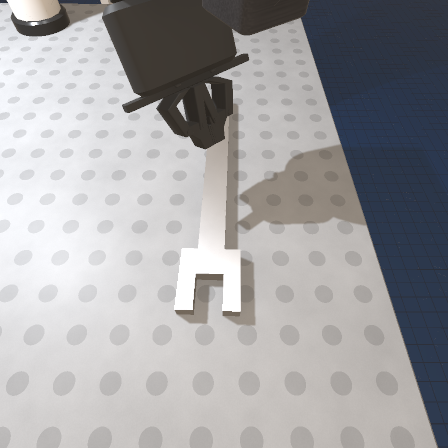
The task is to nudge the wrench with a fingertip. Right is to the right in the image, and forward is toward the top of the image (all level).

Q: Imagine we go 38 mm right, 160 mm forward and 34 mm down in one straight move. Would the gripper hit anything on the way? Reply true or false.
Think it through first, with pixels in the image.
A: Path of the gripper's tip: [209, 142] to [242, 79]
Height above the table: 57 mm to 23 mm
Nothing is in the way.
Answer: false
